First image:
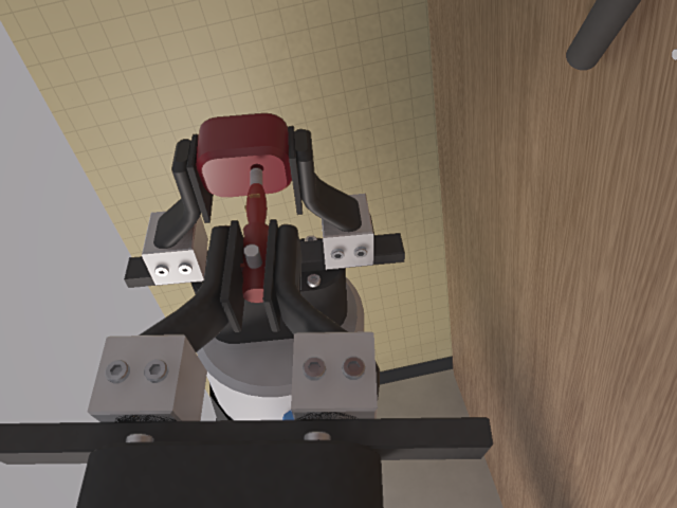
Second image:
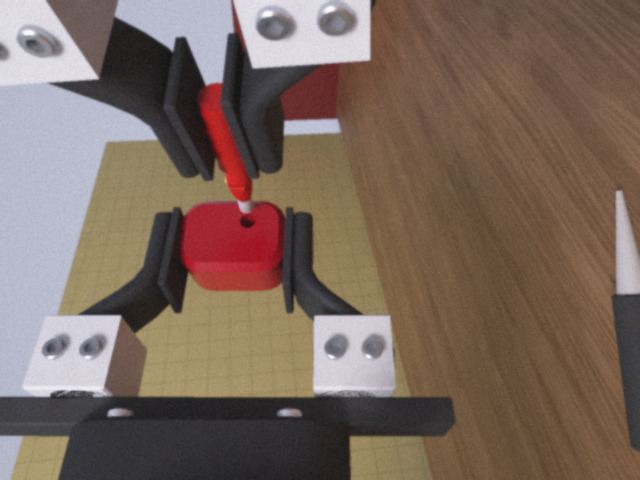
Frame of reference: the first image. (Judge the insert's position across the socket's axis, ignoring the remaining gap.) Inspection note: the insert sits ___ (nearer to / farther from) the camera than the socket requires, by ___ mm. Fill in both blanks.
Nearer to, 2 mm
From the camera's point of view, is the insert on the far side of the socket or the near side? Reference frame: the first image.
The near side
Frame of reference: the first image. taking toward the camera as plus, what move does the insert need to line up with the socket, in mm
-2 mm
